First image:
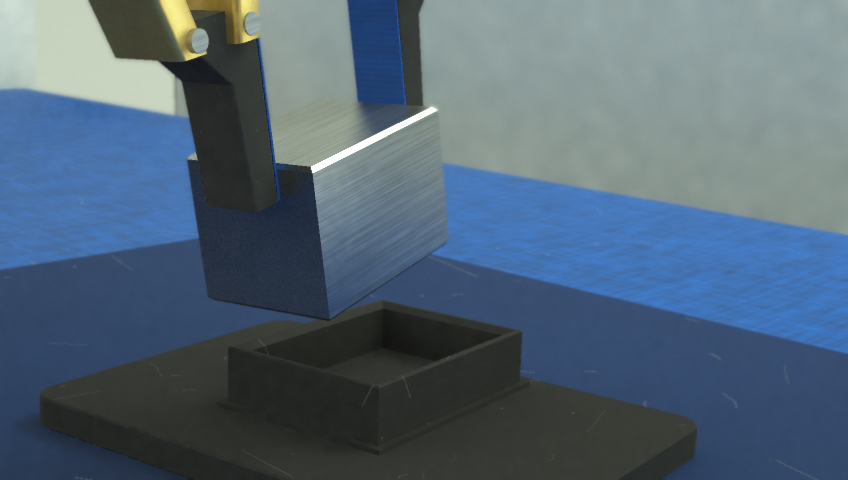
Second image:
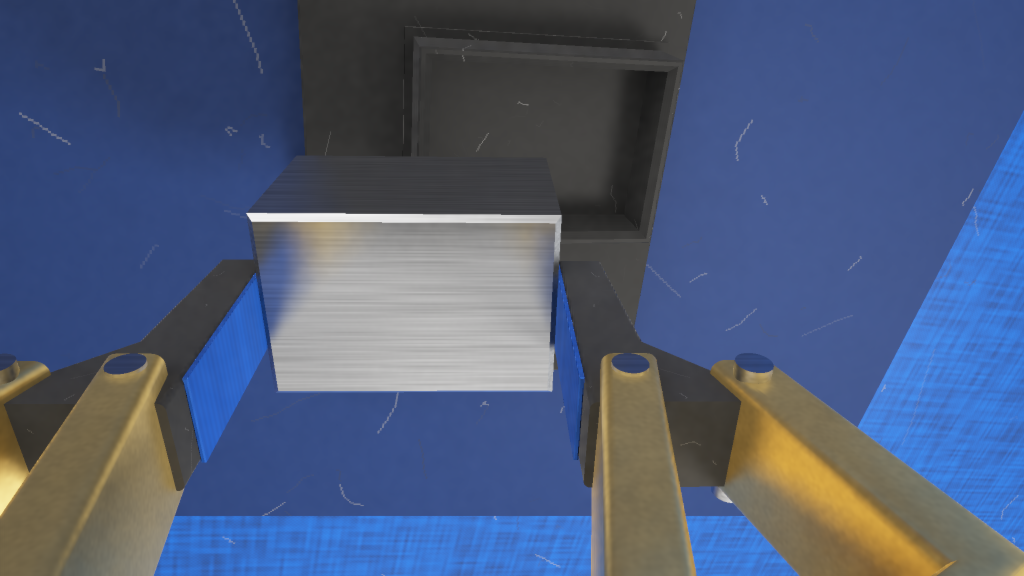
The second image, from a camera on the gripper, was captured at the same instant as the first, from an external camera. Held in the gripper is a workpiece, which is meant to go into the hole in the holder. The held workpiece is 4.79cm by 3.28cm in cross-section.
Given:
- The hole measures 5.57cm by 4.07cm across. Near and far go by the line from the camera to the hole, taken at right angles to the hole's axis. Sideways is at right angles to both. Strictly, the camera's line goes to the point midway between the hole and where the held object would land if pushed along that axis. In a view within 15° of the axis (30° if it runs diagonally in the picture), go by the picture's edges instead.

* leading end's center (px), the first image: (333, 271)
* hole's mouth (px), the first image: (380, 337)
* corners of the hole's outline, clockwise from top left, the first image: (245, 346), (383, 302), (507, 330), (376, 380)
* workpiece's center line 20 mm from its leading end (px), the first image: (323, 187)
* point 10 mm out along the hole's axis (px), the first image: (381, 299)
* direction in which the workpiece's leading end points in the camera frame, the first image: [0.08, 0.93, 0.35]
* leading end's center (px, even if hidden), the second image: (425, 233)
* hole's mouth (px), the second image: (546, 155)
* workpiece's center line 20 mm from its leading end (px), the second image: (416, 276)
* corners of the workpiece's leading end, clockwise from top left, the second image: (303, 158), (540, 161), (535, 300), (320, 300)
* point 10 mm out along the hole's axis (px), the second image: (558, 168)
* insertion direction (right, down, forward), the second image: [-0.21, -0.46, 0.86]
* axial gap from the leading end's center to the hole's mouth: 24.3 mm
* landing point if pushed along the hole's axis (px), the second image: (414, 192)
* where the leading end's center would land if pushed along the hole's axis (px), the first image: (330, 374)

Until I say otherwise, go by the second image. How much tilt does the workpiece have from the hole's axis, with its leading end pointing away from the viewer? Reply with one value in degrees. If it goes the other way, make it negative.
6

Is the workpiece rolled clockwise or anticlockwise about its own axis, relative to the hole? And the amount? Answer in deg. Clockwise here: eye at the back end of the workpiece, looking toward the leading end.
anticlockwise, 4°

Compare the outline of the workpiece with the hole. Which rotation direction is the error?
Counterclockwise

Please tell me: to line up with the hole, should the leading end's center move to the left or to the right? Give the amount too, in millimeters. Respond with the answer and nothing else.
right, 31.7 mm

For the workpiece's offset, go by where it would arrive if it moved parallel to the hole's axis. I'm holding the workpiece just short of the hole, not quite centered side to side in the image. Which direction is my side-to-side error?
Leftward.

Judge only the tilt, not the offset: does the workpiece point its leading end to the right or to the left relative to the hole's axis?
right

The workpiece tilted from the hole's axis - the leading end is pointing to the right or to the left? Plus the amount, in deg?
right, 9°
